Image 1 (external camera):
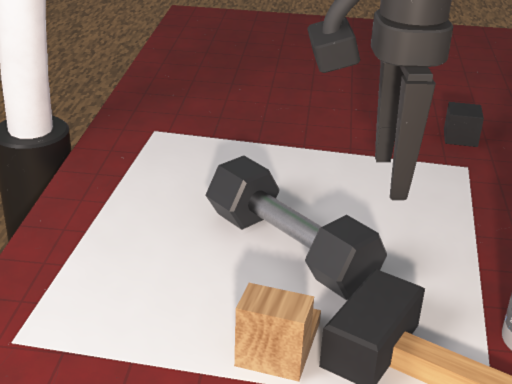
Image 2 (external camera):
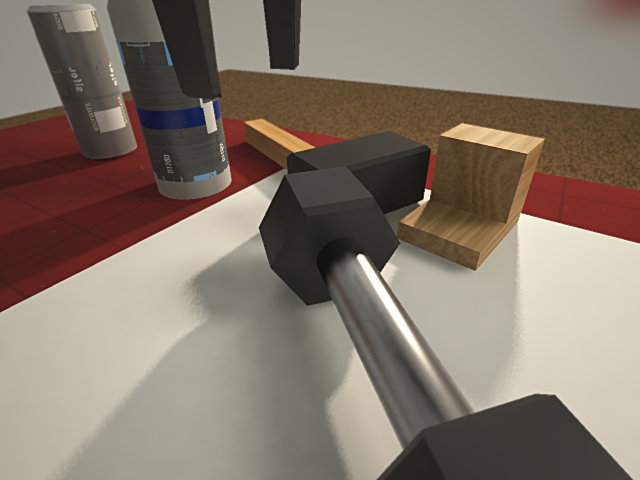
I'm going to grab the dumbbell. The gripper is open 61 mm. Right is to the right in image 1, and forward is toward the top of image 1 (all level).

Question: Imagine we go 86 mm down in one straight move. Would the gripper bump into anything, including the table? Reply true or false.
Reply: false
